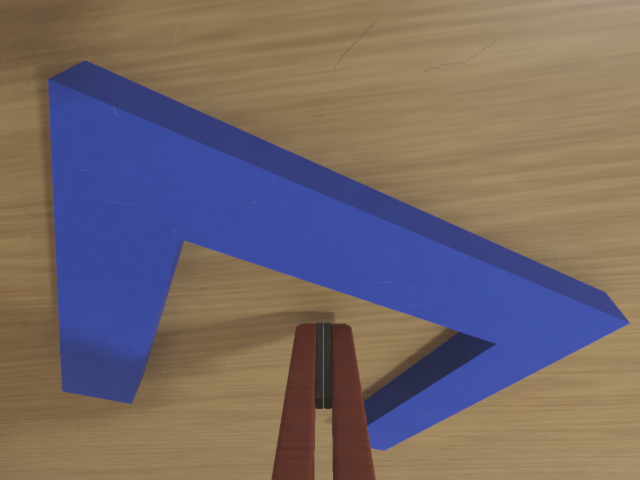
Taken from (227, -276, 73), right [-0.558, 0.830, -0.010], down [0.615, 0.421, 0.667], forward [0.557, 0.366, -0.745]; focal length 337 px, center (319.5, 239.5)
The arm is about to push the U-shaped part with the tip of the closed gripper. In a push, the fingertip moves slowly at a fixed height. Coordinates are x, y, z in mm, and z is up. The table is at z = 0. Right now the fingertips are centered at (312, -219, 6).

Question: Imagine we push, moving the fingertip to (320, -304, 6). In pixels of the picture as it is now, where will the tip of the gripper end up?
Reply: (50, 242)

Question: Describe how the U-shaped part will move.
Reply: It slides along with almost no turn.

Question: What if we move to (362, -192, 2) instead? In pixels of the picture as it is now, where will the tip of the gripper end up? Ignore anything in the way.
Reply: (311, 390)

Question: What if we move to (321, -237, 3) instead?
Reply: (266, 317)

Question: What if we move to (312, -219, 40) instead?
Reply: (323, 436)

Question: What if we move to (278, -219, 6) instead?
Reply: (388, 275)
